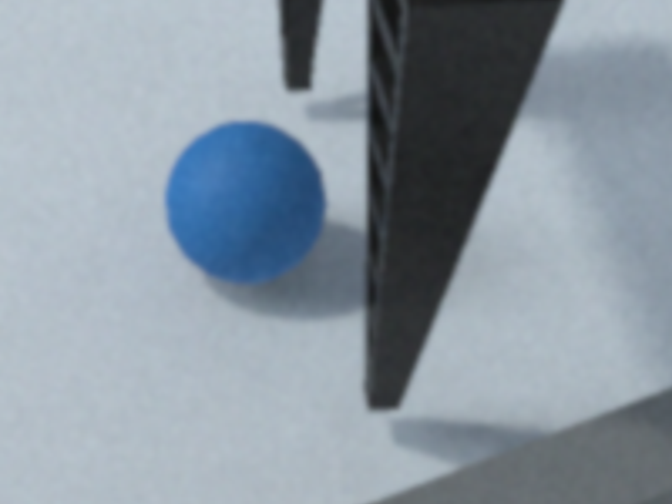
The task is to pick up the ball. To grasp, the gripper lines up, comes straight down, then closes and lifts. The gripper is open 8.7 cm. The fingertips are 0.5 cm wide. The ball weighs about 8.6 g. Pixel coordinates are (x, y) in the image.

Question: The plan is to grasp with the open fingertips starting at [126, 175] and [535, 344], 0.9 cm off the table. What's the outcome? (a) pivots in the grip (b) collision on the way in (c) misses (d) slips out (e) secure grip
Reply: e
